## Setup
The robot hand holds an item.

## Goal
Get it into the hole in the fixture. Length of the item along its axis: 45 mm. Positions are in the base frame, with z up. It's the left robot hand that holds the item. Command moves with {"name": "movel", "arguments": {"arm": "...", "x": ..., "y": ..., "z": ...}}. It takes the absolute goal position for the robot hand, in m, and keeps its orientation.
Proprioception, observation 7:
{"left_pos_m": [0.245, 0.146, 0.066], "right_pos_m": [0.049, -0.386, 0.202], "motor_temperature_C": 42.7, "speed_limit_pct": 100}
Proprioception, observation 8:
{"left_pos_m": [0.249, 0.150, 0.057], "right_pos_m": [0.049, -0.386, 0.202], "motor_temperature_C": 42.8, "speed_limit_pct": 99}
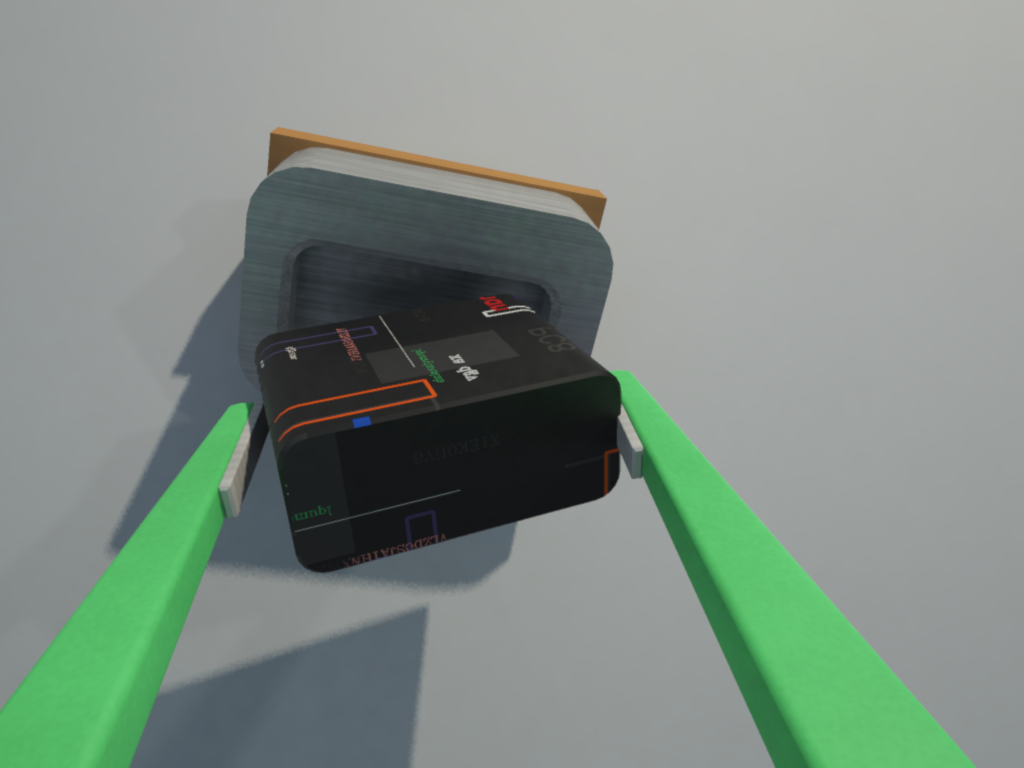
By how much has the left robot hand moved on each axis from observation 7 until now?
[0.004, 0.004, -0.009]
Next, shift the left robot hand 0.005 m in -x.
{"name": "movel", "arguments": {"arm": "left", "x": 0.244, "y": 0.150, "z": 0.057}}
